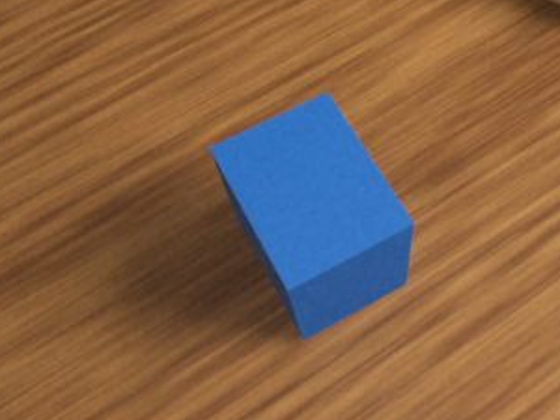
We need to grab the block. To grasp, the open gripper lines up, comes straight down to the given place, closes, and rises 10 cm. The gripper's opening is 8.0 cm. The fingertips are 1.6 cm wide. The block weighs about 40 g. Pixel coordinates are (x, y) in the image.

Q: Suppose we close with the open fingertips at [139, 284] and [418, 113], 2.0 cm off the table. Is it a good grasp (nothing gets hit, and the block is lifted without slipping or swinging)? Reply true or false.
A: true
